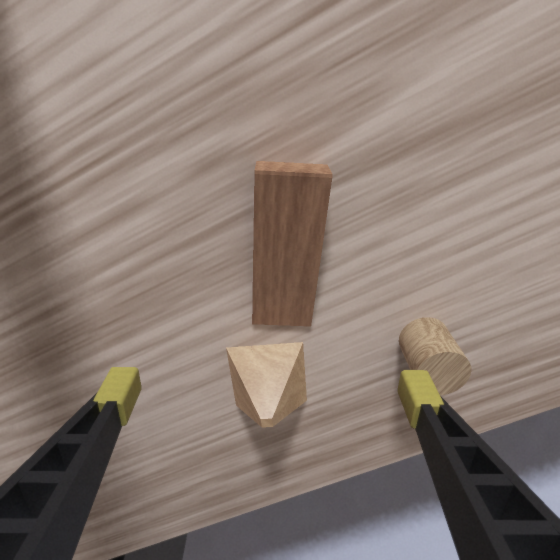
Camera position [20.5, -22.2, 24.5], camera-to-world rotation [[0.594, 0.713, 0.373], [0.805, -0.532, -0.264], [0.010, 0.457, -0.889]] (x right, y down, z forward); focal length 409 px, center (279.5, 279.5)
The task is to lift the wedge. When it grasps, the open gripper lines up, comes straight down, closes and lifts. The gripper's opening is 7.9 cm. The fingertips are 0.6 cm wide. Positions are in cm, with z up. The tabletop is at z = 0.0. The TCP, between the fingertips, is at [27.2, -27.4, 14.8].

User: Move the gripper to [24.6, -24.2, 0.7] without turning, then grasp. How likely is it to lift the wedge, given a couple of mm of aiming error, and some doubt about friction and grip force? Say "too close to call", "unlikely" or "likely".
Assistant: too close to call

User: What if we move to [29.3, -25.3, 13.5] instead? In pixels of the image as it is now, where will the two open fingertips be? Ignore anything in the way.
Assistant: [240, 364] and [472, 366]

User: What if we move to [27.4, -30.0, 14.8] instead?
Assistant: [87, 420] and [331, 422]

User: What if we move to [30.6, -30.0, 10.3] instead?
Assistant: [182, 387] and [357, 389]

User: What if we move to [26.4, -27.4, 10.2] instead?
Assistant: [160, 288] and [358, 291]
